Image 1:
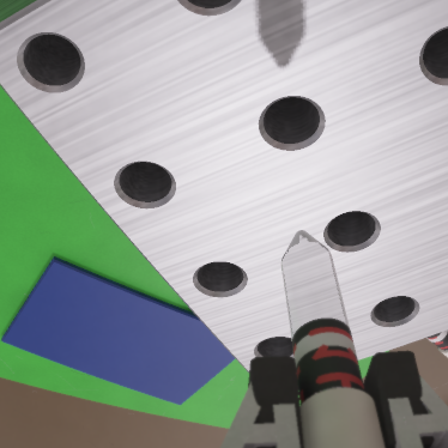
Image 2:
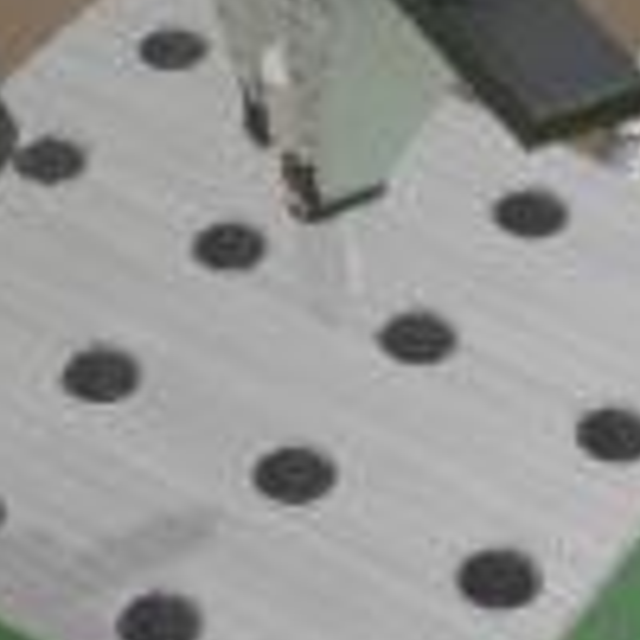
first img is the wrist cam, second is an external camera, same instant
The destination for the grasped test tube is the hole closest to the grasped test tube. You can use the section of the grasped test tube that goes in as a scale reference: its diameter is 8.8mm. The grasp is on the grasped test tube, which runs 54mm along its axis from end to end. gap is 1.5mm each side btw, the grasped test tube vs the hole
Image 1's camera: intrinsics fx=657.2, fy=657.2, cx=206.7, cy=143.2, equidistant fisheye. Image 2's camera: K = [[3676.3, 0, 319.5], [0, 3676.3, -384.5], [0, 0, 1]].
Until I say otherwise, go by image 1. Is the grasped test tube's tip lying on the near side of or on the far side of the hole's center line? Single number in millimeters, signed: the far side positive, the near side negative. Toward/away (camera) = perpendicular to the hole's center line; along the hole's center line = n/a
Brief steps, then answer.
Image 1: tip at (301, 234), hole at (292, 124)
Image 2: tip at (332, 328), hole at (293, 470)
Let g be the gap along the axis, d the offset away from image 1's camera, and s the offset to the right in image 1
s ≈ -1.2 mm
In image 1 it looks 19.9 mm out along the axis: 0.58 g + 0.81 d + 0.01 s = 19.9
In image 2 it looks 4.3 mm across the axis (right is positive): 0.74 d - 0.67 s = 4.3
Solving: g = 27.7 mm, d = 4.7 mm
Answer: 4.7

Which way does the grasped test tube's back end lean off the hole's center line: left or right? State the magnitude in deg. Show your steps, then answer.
Tip at (301, 234)
30 mm back along its center line: (325, 356)
If it were straight, that would be at (317, 375)
The difference has a component of 9.4 px right
At about 6.83 px/mm, that's 9.4 / 6.83 = 1.4 mm
Its back end leans asin(1.4 / 30) = 3° that way, so its tip points left
Answer: 3° right

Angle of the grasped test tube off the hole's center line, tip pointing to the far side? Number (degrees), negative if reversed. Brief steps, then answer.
If it were straight, the grasped test tube would be seen about 45° from end-on
It's seen about 37° from end-on
Its back end leans 45 - 37 = 8° to the near side, so its tip points to the far side
Answer: 8
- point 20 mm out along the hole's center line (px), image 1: (301, 186)
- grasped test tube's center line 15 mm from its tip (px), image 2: (323, 256)
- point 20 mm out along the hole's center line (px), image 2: (300, 374)
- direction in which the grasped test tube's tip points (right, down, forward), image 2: [0.09, 0.80, 0.59]
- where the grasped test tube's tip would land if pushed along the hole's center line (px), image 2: (322, 461)
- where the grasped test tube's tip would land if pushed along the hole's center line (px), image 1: (289, 142)

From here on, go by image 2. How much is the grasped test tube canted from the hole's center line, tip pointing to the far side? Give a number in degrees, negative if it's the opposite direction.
4

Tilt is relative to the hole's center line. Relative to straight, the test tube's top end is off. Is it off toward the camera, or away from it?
toward
